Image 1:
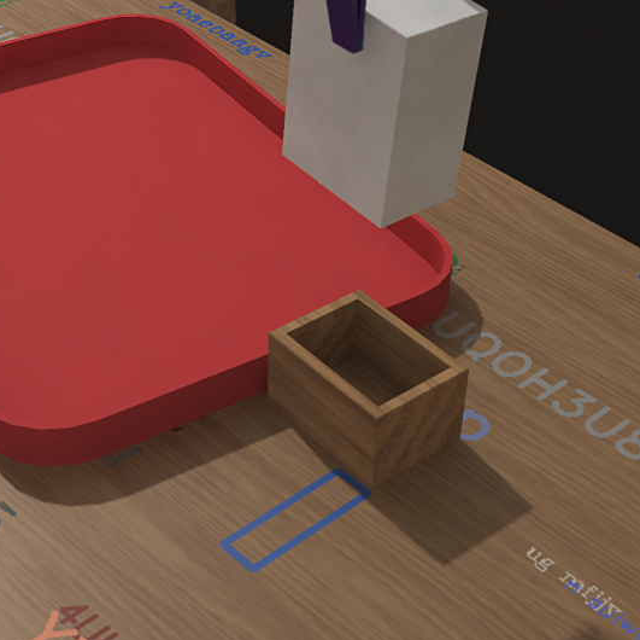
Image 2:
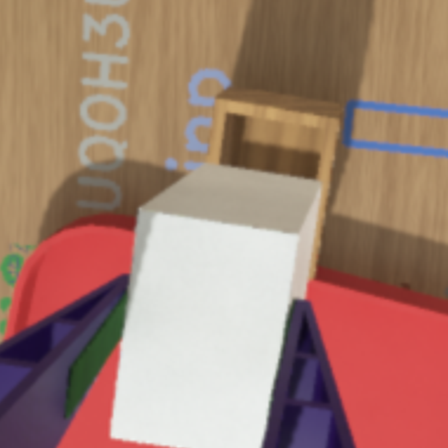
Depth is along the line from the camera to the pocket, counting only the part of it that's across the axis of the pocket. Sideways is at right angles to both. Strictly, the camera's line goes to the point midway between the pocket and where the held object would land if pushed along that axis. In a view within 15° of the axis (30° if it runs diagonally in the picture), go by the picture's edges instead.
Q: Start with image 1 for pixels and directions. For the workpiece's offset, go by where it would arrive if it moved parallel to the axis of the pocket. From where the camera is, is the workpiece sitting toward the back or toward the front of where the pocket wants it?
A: front

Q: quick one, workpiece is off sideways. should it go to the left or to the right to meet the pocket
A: to the right

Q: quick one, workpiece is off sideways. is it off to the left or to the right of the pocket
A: to the left

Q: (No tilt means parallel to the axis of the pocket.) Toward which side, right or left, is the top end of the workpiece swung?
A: right
